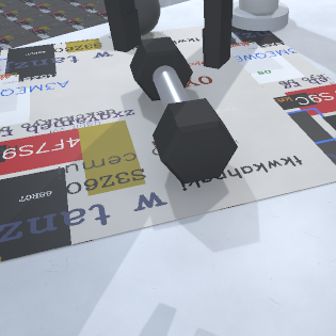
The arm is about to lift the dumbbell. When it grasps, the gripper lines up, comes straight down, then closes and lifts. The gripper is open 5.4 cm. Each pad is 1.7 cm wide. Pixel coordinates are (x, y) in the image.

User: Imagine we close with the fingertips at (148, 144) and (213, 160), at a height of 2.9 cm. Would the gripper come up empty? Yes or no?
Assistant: Yes
